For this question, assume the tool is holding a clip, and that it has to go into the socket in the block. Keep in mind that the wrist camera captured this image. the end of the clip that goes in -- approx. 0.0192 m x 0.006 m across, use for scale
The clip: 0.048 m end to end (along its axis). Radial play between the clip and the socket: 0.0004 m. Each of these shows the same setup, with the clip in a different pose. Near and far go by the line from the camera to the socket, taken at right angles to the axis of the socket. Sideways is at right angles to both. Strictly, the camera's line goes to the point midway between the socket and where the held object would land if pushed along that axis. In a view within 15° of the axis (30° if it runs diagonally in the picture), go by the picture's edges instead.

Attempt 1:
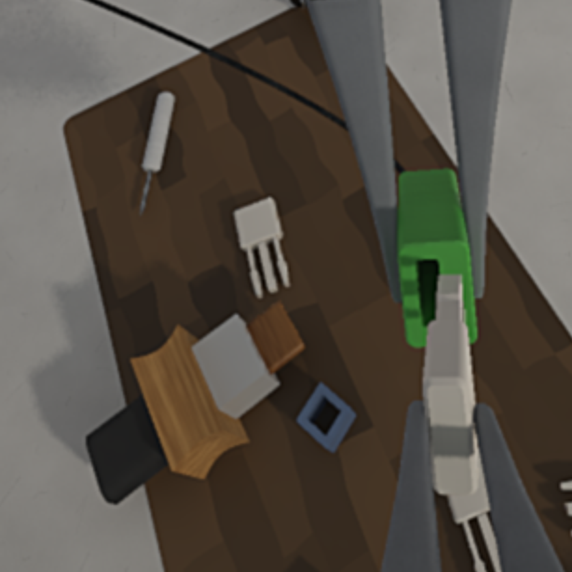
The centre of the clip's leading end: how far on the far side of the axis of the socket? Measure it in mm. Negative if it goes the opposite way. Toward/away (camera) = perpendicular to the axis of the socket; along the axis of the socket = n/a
-1

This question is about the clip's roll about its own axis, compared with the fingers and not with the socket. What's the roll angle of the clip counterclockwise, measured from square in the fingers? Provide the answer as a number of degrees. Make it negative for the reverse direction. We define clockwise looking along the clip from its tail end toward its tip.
8

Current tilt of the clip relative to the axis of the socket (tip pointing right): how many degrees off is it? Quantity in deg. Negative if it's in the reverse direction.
4

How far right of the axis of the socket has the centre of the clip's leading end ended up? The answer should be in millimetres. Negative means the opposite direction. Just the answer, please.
6
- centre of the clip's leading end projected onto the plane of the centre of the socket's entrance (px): [450, 289]
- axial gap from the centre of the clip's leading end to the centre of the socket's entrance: 8 mm

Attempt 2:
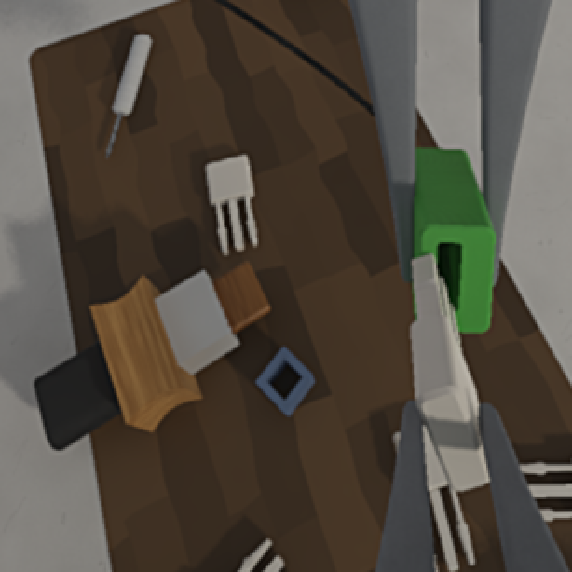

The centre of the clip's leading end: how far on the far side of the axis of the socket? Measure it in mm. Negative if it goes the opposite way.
1

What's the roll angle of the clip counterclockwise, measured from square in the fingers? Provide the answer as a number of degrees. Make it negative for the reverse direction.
22

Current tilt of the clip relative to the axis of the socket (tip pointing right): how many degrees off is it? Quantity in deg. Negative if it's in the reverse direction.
0

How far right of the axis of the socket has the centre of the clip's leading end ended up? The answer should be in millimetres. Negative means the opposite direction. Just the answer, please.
-4
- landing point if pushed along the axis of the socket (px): [432, 283]
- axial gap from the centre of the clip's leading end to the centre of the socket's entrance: 0 mm

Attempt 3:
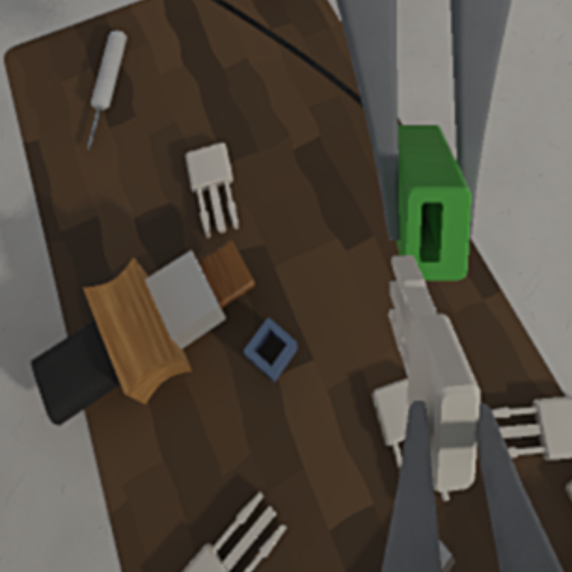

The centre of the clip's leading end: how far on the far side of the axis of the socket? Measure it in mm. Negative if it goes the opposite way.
-3

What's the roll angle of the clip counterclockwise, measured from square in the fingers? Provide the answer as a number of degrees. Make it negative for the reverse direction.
0

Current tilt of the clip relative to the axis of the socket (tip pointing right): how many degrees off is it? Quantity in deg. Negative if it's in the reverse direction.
-6

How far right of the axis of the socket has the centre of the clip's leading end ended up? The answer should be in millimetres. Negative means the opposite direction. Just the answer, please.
-12
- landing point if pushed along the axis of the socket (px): [390, 232]
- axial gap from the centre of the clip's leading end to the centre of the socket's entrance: 26 mm

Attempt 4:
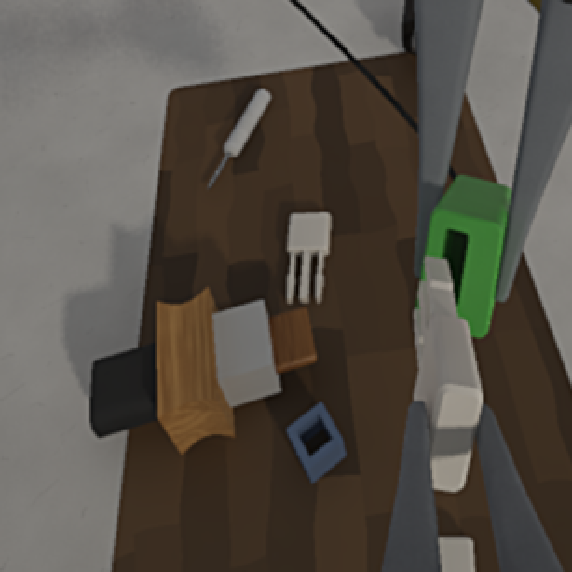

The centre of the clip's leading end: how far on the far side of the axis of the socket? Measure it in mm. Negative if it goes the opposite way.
5

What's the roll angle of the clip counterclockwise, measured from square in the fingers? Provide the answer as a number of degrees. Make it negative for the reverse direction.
-8

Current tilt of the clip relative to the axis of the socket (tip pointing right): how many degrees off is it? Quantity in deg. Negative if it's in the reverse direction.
-19

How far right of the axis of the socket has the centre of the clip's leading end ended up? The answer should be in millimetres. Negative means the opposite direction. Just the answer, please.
-3
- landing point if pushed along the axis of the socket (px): [434, 279]
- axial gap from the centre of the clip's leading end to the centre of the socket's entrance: 6 mm

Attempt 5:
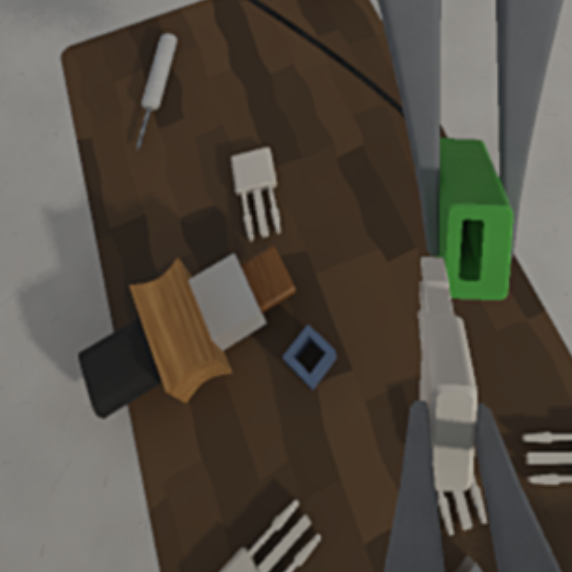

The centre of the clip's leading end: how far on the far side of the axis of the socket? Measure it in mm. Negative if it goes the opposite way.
-6

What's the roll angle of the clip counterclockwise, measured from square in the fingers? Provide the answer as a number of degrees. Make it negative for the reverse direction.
0

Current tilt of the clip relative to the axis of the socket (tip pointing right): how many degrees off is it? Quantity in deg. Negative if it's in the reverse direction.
0

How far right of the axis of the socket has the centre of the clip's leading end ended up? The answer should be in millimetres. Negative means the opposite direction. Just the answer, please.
-13
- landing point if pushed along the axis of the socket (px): [424, 240]
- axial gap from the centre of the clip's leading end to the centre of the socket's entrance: 23 mm

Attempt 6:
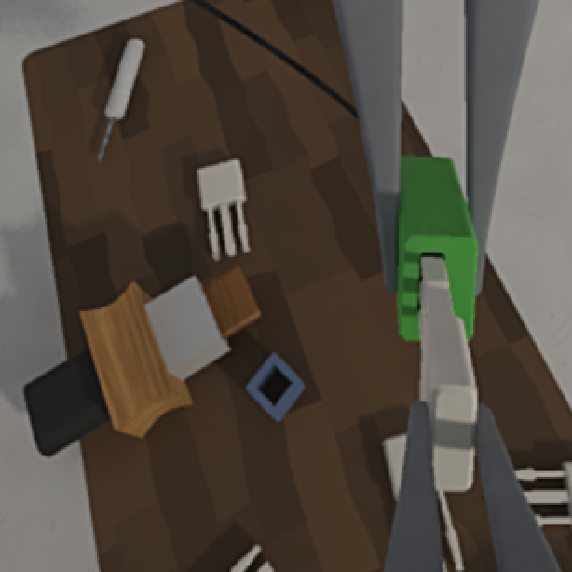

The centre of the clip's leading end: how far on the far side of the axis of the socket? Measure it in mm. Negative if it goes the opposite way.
0

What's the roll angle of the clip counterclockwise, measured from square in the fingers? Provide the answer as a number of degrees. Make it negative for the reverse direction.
0

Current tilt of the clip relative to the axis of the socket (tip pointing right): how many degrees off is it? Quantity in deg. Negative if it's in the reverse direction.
0

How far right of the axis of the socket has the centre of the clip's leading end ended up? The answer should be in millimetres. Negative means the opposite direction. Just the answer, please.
0
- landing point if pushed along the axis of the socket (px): [430, 287]
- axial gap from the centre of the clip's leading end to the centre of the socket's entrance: 0 mm
